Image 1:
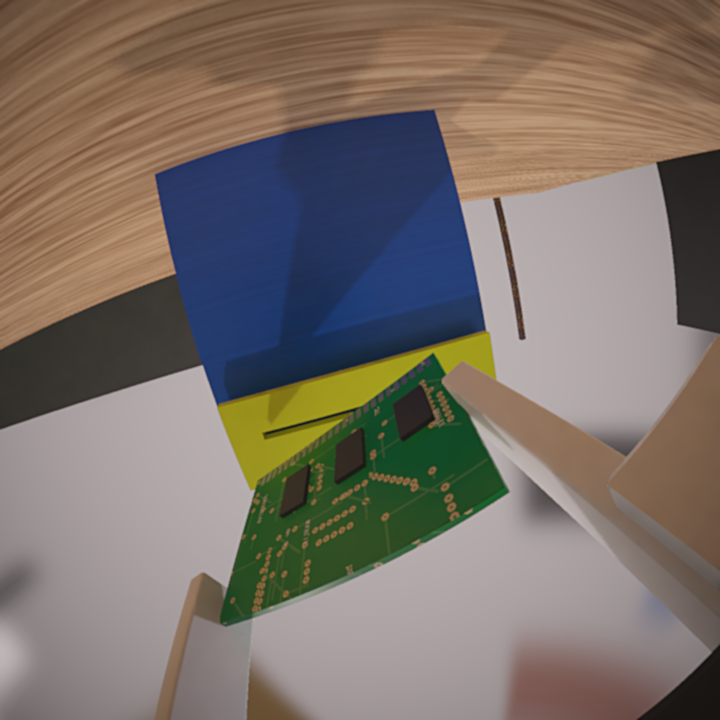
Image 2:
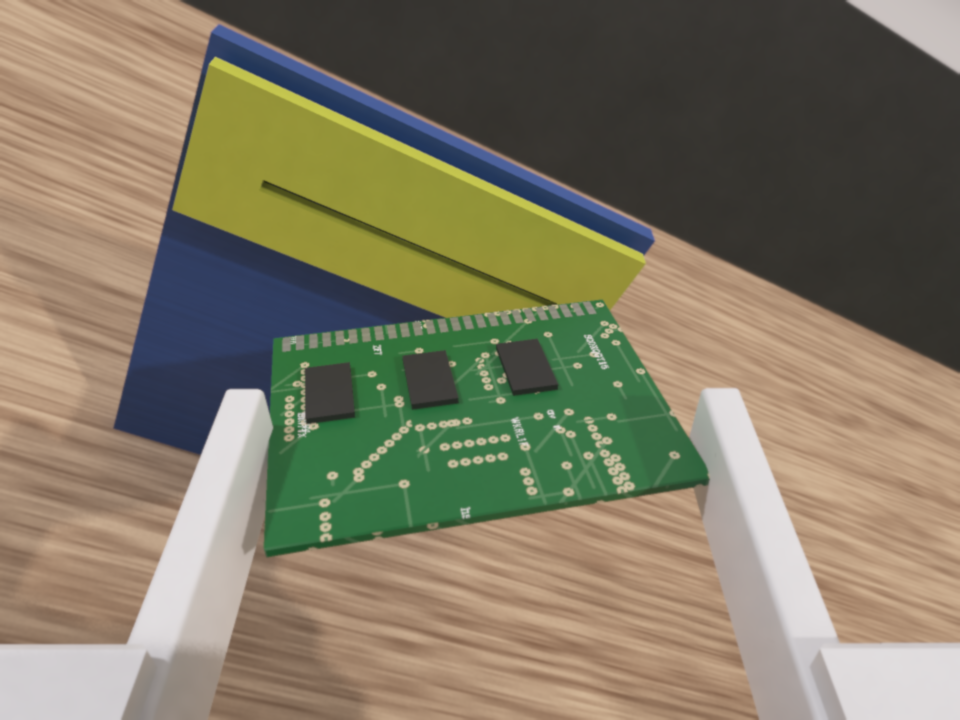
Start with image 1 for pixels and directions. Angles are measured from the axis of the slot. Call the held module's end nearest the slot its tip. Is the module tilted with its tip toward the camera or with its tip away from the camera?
It's tilted 8° with its tip toward the camera.

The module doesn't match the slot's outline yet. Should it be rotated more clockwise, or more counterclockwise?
It should be rotated more clockwise.

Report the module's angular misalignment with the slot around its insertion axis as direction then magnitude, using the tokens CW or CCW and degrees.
CCW 27

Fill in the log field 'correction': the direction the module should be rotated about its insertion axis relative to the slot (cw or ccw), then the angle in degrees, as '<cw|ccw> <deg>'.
cw 27

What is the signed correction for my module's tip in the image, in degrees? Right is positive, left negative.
-9°

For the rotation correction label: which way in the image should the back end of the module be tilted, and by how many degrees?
Right, 9°

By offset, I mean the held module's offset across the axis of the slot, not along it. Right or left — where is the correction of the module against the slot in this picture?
Right

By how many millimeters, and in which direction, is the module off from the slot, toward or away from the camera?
3 mm toward the camera

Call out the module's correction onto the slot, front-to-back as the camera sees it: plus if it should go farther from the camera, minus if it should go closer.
+3 mm
